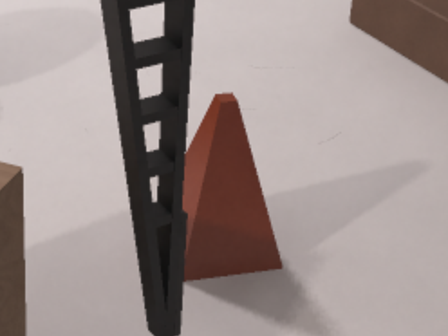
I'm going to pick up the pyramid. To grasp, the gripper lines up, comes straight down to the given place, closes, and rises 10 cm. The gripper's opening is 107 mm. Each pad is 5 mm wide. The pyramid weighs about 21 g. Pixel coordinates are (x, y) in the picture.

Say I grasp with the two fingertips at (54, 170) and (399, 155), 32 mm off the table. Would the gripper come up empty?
No
